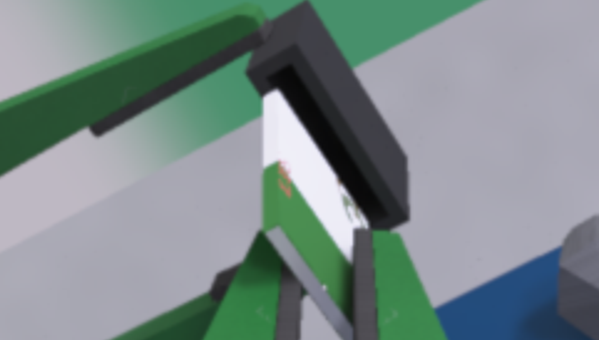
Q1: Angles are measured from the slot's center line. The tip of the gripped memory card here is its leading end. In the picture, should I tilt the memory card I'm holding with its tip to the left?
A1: No
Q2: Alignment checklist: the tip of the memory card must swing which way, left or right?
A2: right
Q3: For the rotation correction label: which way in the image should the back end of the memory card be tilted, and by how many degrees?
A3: Left, 6°
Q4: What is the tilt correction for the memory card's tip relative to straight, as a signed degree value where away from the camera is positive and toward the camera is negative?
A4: +7°
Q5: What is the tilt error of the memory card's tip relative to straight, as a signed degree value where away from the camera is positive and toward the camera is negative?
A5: -7°
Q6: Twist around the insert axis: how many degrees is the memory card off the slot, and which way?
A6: 2°, clockwise
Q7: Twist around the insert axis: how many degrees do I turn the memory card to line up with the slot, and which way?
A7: 2°, counterclockwise
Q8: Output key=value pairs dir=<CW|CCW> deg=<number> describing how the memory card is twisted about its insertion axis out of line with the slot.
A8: dir=CW deg=2
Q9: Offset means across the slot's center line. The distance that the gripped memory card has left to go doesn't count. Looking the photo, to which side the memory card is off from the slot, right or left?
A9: Left
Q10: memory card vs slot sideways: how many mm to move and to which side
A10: 1 mm, right
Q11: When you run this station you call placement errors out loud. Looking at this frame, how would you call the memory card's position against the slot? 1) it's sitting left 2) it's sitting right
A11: 1
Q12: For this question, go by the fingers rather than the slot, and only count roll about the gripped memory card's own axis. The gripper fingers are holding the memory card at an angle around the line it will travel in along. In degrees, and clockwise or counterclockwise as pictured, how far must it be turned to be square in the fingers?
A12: 31 degrees, clockwise
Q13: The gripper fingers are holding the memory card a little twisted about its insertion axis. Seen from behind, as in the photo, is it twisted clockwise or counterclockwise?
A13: Counterclockwise
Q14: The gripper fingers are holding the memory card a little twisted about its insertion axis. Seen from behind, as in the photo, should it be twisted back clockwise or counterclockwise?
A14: Clockwise
